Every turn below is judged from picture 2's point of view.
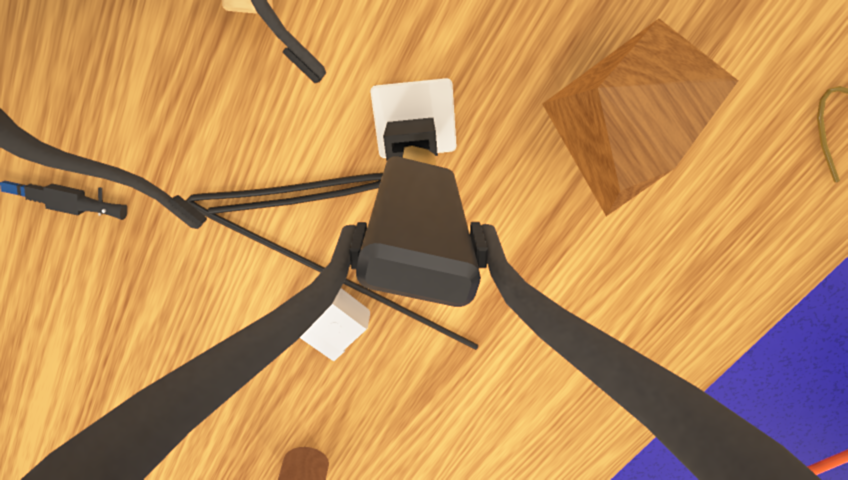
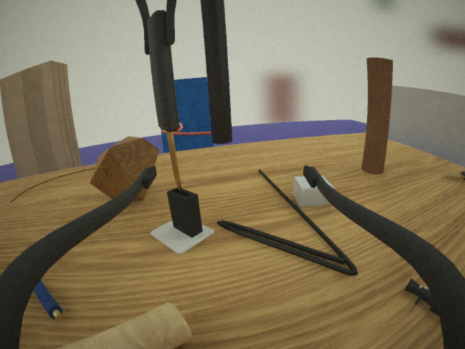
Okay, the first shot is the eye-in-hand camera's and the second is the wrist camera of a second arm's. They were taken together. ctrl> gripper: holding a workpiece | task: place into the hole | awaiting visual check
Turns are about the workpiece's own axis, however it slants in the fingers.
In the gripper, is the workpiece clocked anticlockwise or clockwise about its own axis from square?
Clockwise
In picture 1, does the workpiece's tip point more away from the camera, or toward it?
Away
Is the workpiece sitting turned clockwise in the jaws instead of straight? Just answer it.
Yes
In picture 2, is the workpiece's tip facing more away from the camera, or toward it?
Away
